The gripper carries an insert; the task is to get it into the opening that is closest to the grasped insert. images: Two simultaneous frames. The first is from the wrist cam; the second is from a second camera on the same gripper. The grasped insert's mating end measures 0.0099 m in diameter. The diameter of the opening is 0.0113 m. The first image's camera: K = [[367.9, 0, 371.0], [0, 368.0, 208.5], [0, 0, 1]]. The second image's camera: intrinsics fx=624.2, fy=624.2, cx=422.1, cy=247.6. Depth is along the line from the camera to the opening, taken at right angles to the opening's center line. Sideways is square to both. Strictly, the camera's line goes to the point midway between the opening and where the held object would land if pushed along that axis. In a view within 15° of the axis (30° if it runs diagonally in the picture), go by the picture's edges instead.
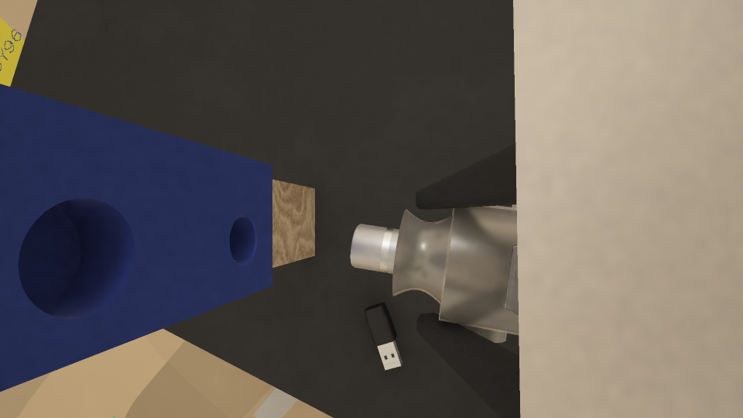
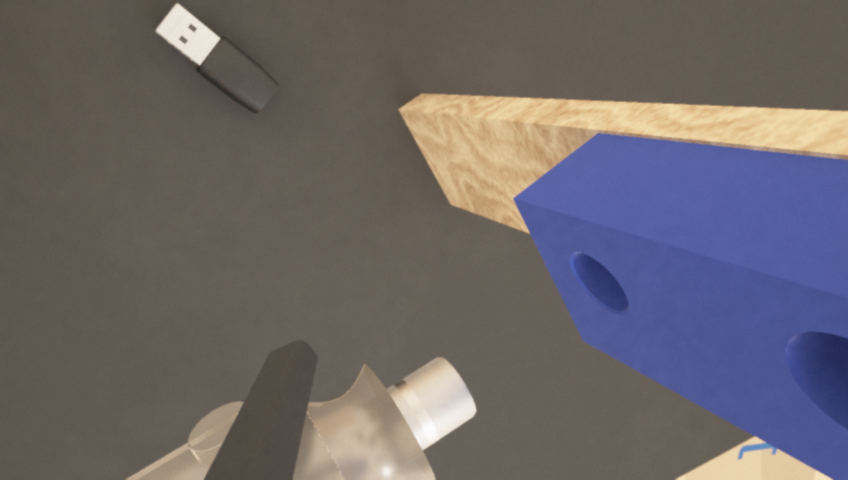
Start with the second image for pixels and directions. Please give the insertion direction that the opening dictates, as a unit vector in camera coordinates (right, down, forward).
[0.78, -0.59, 0.22]
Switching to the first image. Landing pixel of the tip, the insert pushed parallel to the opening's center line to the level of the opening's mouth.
[248, 244]
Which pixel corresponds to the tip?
[356, 245]
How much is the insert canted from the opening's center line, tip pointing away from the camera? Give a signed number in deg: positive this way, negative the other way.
-1
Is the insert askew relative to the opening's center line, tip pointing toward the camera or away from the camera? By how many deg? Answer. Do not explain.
1 degree toward
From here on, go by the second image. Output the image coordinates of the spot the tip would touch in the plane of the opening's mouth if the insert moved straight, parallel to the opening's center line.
[588, 275]
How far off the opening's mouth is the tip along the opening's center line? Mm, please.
26.9 mm
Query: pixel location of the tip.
[457, 385]
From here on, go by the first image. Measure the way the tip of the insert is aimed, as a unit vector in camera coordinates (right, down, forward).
[-0.97, -0.13, 0.20]
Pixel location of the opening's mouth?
[244, 239]
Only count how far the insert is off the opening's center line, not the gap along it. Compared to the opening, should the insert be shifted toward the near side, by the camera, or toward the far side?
Toward the near side, 1.7 mm.
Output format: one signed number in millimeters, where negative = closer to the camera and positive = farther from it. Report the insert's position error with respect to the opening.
1.7
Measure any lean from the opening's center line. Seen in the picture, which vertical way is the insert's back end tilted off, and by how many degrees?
Down, 8°
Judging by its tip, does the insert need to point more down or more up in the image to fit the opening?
down
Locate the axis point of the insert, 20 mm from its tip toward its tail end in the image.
[445, 259]
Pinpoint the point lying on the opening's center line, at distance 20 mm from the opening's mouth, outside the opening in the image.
[324, 240]
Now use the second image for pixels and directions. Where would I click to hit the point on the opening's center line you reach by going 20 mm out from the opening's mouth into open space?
[501, 365]
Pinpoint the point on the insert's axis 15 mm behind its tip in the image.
[369, 442]
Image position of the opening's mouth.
[598, 283]
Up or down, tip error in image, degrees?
Down 7°
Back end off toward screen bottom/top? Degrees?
Toward screen top, 7°
